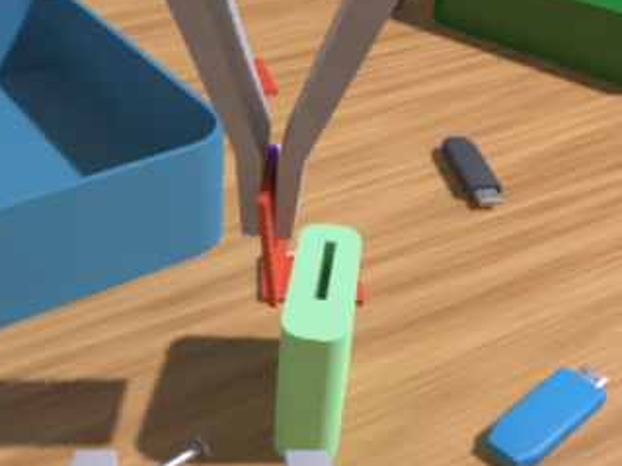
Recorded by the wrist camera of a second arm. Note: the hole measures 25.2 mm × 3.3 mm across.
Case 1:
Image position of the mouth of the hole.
(325, 269)

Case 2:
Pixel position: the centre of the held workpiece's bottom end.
(278, 275)

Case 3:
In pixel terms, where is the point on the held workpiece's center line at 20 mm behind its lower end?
(272, 212)

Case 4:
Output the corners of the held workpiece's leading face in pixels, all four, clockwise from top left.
(281, 244), (289, 245), (276, 308), (268, 307)

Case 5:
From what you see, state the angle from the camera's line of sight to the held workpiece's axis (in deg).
49.1

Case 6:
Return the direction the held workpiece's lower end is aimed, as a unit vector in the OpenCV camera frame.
[0.12, 0.83, 0.55]

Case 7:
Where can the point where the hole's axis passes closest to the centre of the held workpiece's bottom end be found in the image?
(327, 252)

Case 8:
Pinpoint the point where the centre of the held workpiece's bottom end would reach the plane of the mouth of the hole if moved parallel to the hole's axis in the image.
(277, 292)

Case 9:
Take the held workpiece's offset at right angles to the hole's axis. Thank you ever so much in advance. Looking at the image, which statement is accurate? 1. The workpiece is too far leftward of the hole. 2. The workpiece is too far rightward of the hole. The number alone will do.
1

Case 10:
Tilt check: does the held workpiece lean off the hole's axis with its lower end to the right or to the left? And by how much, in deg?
6.9° right

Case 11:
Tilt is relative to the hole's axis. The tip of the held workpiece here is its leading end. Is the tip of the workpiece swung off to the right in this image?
Yes.

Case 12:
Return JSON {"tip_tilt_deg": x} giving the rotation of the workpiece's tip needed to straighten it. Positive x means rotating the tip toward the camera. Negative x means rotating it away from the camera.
{"tip_tilt_deg": 3.1}

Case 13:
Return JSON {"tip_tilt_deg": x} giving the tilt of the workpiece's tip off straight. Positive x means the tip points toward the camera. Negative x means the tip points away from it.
{"tip_tilt_deg": -3.1}

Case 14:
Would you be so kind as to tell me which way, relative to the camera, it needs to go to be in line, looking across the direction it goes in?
Away from the camera

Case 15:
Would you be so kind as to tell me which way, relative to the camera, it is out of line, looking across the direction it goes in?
Toward the camera
